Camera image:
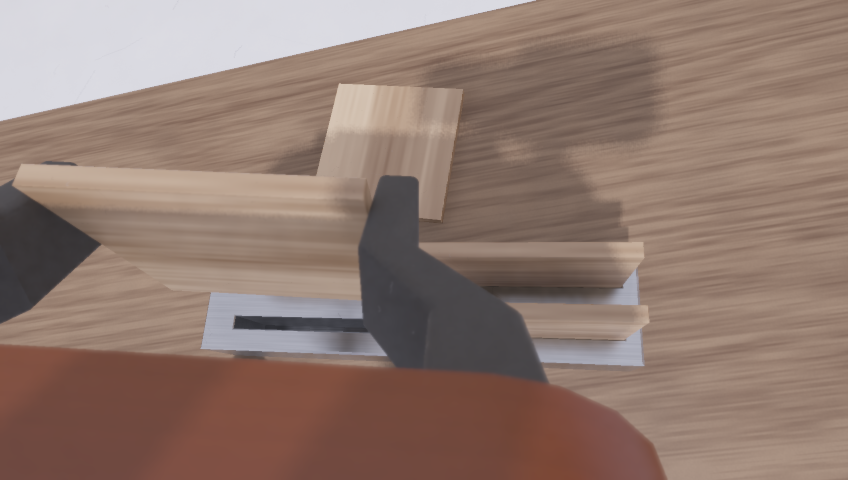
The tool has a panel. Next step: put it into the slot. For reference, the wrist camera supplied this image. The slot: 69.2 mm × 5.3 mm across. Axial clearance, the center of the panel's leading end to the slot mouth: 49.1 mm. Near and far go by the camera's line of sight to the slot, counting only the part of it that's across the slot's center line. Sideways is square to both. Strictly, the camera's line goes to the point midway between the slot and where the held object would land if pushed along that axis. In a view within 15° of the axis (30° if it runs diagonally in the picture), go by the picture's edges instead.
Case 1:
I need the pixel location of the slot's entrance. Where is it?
(313, 324)
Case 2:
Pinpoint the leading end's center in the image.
(282, 288)
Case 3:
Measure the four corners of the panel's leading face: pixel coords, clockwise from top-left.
(176, 275), (394, 286), (392, 302), (172, 290)
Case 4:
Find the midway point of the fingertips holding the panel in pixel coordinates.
(234, 210)
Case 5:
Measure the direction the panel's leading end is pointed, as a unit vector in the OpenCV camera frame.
[0.03, 0.40, 0.92]
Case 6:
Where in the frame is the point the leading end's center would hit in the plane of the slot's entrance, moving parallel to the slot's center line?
(336, 315)
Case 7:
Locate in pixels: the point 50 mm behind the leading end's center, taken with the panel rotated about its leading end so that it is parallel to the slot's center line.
(182, 239)
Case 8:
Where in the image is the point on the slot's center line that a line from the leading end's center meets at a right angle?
(252, 300)
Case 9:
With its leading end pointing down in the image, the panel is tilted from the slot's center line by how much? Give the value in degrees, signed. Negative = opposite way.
9
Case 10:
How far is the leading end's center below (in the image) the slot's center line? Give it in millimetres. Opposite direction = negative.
-6.8
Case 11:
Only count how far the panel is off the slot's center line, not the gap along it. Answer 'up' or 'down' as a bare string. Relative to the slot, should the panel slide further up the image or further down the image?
down
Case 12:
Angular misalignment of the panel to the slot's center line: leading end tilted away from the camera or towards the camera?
away
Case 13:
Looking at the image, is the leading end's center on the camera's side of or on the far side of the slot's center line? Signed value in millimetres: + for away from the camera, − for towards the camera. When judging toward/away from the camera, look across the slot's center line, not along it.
-7.6
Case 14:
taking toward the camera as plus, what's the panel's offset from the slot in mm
+7.6 mm
